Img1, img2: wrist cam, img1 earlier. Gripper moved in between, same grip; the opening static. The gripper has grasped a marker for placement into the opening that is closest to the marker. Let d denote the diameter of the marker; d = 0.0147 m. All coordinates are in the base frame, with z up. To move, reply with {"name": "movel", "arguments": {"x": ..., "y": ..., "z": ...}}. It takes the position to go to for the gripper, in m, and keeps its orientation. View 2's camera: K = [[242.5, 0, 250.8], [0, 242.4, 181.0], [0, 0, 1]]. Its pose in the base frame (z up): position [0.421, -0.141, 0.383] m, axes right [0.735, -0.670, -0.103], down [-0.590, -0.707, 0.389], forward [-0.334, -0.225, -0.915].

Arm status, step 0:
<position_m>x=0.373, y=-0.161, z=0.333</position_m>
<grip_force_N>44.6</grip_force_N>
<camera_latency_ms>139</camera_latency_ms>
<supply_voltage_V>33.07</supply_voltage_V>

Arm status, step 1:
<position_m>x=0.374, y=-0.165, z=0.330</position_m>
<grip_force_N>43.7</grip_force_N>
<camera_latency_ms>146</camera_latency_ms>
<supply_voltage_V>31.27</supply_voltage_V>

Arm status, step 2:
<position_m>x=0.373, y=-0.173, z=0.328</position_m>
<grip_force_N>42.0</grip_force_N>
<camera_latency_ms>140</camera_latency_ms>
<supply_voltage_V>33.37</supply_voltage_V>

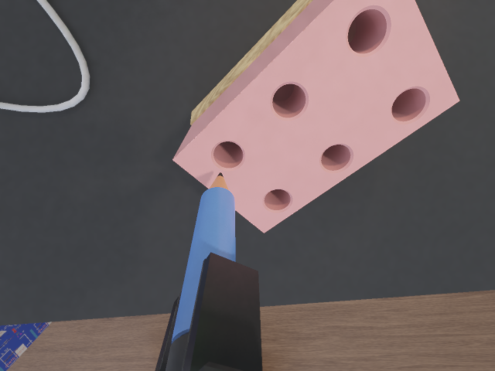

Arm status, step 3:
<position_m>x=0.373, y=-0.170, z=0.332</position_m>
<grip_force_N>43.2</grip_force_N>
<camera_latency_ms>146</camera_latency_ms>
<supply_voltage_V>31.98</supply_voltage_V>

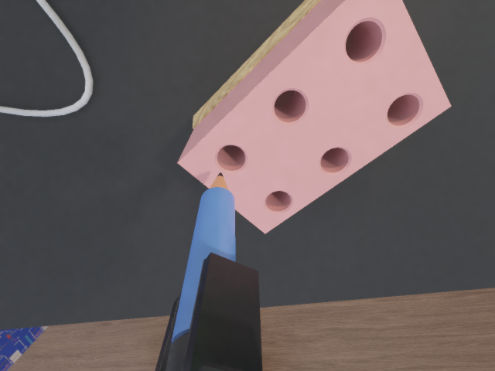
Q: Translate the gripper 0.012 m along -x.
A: {"name": "movel", "arguments": {"x": 0.361, "y": -0.170, "z": 0.332}}

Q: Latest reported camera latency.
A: 146 ms

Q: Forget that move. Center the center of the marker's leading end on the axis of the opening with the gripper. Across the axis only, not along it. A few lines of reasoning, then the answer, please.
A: Now at x=0.373, y=-0.170, z=0.332
Move by x=0.005, y=-0.002, z=0.000
x: 0.373 + 0.005 = 0.378
y: -0.170 - 0.002 = -0.172
z: 0.332 + 0.000 = 0.332
So: {"name": "movel", "arguments": {"x": 0.378, "y": -0.172, "z": 0.332}}
